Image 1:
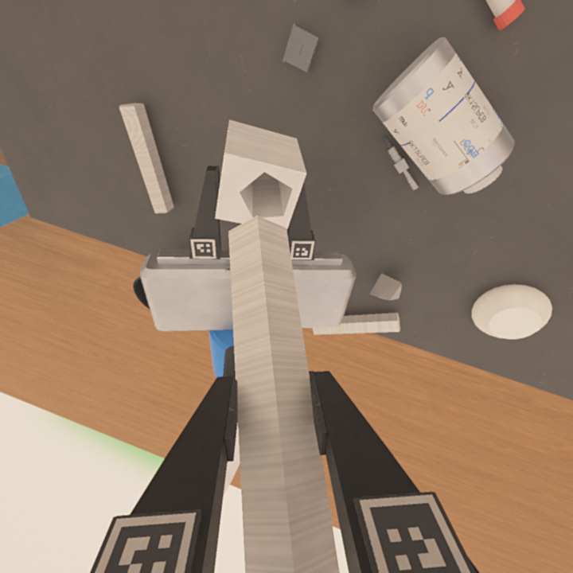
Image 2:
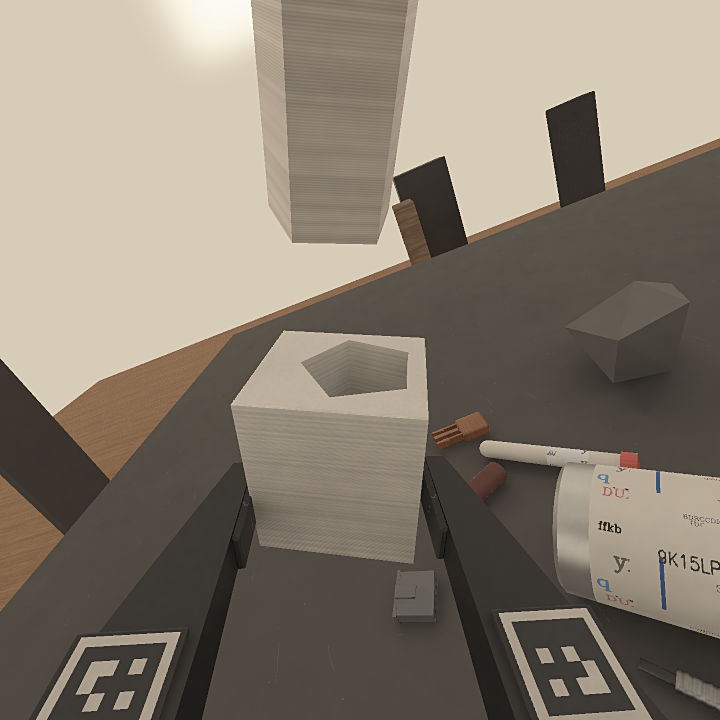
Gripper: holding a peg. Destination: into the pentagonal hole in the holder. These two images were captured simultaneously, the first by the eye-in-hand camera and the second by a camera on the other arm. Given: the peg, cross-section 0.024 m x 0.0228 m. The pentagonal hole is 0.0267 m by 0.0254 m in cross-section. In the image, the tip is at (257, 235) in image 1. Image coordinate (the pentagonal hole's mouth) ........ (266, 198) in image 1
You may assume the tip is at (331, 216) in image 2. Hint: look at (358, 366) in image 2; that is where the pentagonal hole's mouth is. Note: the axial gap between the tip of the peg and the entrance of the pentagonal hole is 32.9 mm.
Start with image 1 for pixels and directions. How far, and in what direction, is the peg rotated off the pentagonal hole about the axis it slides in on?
3 degrees clockwise
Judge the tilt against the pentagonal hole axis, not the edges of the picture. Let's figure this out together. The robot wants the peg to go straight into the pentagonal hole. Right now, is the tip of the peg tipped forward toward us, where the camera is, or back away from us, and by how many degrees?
Forward toward us, 17 degrees.
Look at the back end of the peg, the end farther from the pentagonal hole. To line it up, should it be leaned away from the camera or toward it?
Toward it
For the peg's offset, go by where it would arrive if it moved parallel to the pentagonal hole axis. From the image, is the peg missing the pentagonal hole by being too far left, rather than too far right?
Yes
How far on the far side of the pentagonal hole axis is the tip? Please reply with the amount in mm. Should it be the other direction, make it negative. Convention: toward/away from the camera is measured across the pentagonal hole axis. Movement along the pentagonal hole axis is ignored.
-1.5
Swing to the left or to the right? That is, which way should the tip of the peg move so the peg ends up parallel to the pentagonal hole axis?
right
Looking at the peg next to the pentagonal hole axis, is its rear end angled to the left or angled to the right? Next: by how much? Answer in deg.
3° right
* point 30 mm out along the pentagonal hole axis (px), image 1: (269, 233)
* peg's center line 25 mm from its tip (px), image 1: (263, 286)
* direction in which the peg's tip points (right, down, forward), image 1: [-0.12, -0.89, 0.45]
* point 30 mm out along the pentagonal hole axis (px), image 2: (358, 233)
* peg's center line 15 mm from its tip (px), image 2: (334, 129)
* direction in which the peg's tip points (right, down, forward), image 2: [-0.09, 0.70, 0.71]
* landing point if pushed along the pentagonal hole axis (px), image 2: (336, 364)
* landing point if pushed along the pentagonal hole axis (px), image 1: (256, 196)
